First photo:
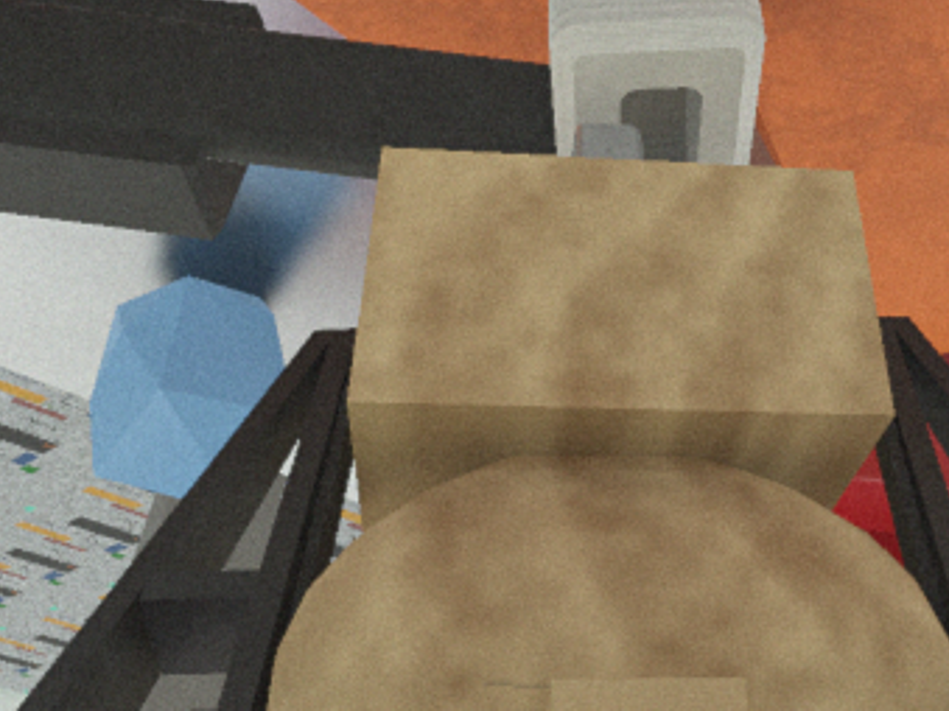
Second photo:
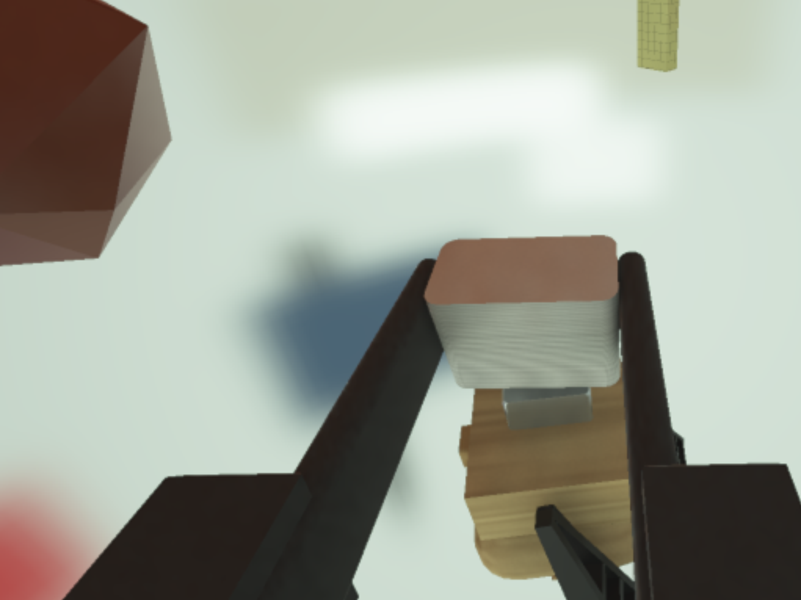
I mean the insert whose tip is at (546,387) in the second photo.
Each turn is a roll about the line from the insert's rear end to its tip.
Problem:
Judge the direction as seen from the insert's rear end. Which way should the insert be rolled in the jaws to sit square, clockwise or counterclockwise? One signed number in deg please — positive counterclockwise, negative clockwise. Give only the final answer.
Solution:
+7
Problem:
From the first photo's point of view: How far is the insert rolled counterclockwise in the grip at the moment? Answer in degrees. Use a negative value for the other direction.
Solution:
-7
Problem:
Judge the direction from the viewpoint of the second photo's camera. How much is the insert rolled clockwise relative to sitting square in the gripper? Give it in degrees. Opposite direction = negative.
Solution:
-7
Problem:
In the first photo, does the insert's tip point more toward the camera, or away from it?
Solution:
away
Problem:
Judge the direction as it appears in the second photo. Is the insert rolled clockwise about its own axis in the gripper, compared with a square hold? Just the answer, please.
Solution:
no
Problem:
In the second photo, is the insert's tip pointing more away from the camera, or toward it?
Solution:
toward
